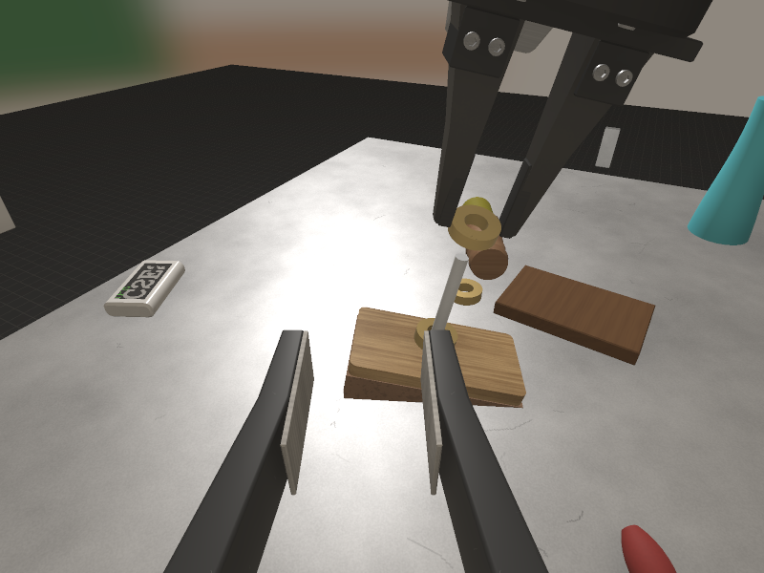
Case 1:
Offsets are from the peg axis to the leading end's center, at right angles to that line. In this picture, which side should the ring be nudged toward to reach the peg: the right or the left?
It should be nudged toward the left.
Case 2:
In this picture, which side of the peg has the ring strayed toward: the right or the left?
It has strayed toward the right.
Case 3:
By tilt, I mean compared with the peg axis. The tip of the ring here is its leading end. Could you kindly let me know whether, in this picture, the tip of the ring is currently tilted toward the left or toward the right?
The tip is tilted toward the left.
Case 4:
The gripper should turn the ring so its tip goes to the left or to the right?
So the tip goes to the right.
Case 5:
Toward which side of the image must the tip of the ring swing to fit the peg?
Right
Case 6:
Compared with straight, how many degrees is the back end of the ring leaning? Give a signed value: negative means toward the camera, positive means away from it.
-16°
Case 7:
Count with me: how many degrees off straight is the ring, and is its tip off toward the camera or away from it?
16 degrees, away from the camera.
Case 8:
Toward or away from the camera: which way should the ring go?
Away from the camera
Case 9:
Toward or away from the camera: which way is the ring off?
Toward the camera
